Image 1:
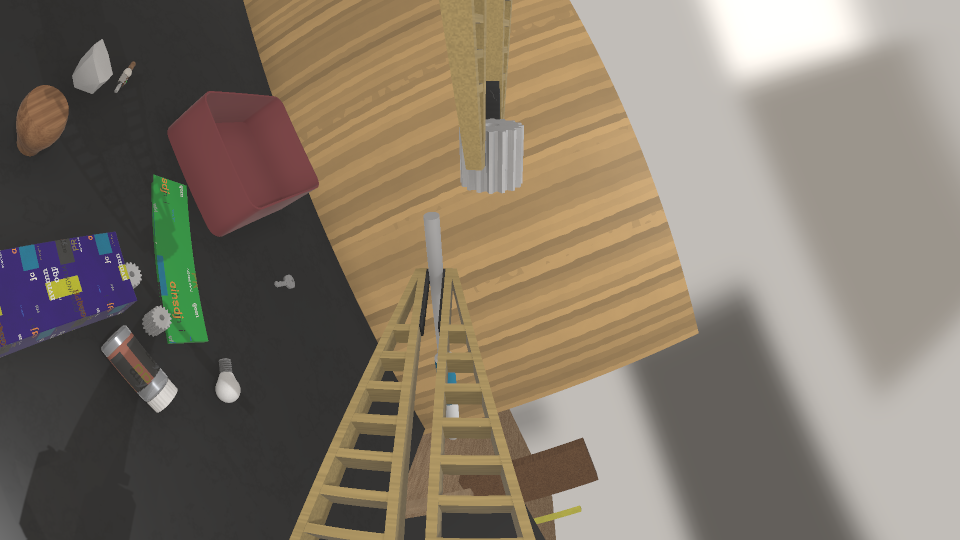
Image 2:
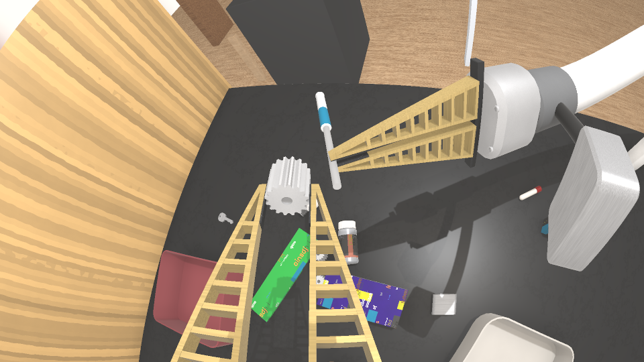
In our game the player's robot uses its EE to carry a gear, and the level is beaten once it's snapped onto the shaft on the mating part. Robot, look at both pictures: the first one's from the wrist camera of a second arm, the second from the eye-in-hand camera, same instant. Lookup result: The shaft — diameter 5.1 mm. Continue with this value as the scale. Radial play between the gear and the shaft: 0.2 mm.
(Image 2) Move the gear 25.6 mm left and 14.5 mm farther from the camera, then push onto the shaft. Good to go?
Not yet. That move goes the wrong way. Swing the gear's tail end 4.5° right, pivoting on its leading end. Shift the gear 25.6 mm right and 14.5 mm farther from the camera. Then push it straight on.

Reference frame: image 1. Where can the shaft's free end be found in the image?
(431, 215)

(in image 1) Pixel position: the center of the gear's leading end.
(491, 182)

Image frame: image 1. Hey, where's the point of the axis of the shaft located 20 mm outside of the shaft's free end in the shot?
(427, 156)

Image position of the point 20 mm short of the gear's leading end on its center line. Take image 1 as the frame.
(491, 128)

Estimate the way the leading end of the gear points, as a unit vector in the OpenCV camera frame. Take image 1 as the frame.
[0.01, 0.83, 0.55]

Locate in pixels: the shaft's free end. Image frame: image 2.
(337, 186)

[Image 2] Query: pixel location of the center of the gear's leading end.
(290, 172)

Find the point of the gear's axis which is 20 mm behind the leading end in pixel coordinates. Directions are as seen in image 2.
(287, 199)

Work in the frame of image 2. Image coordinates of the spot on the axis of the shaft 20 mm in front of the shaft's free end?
(341, 211)

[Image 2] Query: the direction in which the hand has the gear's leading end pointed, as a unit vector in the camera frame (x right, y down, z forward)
[0.00, -0.68, 0.74]

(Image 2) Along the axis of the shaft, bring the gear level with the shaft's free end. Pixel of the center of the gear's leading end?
(290, 171)

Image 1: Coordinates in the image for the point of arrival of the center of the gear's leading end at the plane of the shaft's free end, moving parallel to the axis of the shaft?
(491, 184)

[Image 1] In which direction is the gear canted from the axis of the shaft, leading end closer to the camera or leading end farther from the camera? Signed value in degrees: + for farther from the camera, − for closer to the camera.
-4.7

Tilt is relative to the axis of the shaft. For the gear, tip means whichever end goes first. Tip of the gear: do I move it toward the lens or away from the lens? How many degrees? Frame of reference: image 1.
Away from the lens, 4.7°
